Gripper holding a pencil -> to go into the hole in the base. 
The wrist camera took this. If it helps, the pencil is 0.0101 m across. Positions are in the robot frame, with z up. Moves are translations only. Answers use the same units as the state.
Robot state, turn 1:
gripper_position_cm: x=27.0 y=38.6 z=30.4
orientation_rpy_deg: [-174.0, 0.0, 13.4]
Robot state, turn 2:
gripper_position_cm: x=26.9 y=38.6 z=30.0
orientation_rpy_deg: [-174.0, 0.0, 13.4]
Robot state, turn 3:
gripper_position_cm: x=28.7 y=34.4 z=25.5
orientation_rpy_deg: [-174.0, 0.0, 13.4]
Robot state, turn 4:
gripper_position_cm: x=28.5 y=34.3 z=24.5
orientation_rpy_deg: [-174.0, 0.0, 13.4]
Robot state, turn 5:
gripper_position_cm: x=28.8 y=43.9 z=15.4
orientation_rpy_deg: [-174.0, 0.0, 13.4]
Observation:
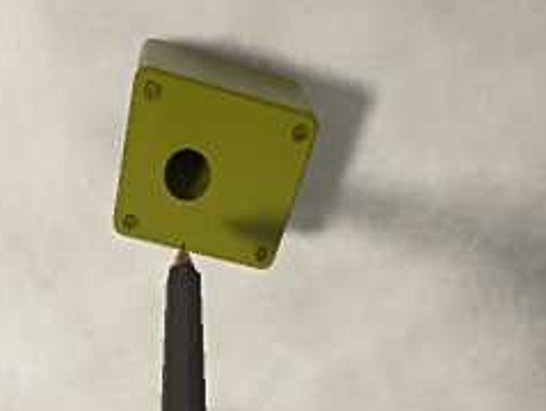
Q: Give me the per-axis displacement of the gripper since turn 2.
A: x=1.9 y=5.3 z=-14.6

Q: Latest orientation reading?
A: [-174.0, 0.0, 13.4]

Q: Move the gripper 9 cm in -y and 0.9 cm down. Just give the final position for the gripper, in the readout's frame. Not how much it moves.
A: x=28.8 y=34.9 z=14.5
